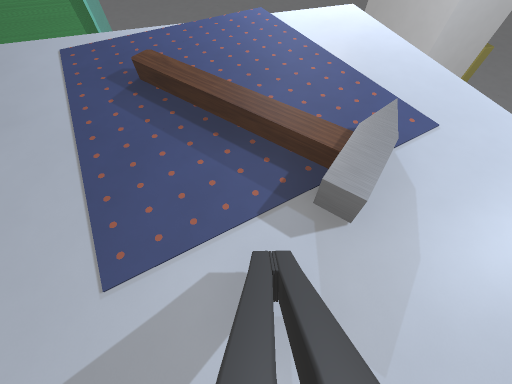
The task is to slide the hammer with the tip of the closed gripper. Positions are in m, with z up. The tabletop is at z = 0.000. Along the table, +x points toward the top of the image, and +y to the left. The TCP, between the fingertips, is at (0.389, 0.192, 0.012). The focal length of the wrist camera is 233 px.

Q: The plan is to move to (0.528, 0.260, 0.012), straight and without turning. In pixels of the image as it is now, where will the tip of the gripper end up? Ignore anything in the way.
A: (192, 112)

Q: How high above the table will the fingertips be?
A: 0.012 m

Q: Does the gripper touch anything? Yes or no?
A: No
